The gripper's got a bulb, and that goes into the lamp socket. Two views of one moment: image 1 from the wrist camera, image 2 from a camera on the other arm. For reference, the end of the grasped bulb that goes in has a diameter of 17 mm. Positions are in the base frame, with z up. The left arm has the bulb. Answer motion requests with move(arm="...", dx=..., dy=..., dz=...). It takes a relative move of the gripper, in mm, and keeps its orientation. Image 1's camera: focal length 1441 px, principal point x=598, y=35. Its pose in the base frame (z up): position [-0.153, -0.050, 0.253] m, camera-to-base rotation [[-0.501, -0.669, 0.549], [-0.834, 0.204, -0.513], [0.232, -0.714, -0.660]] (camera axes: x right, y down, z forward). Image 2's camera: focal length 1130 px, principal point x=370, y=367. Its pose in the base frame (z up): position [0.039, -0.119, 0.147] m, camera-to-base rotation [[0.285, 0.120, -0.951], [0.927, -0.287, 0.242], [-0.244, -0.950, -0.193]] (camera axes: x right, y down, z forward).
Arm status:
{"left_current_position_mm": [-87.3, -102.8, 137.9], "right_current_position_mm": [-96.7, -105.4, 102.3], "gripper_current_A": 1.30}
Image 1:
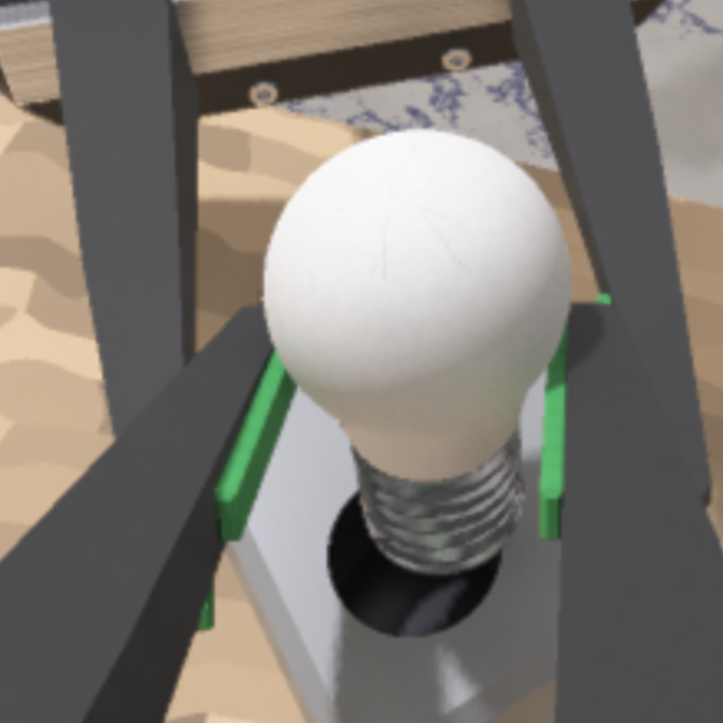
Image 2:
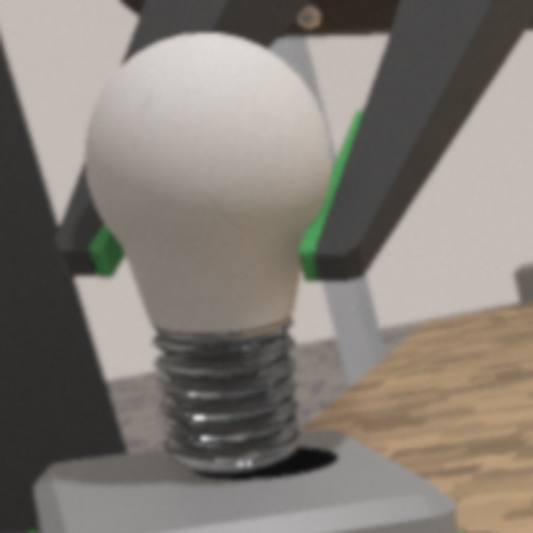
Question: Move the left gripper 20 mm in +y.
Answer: move(arm="left", dx=0.0, dy=20.0, dz=0.0)
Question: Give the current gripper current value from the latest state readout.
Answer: 1.30 A
